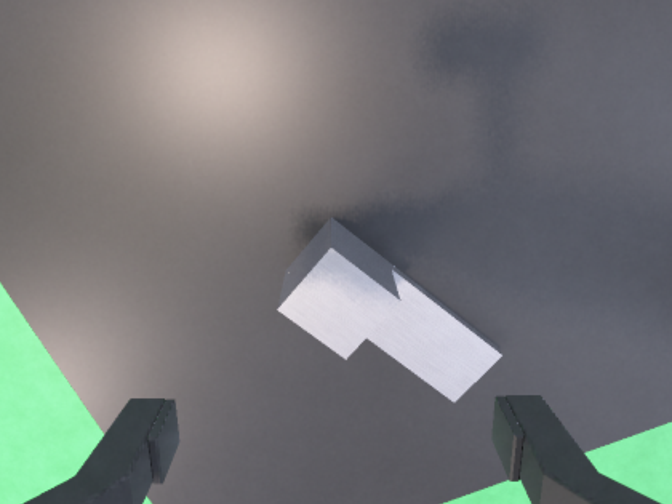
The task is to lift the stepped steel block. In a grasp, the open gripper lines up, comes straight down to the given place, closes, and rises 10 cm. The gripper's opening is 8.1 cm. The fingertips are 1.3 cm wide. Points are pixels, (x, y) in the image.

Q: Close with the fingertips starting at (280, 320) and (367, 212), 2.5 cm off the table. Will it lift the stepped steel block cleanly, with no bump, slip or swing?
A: No
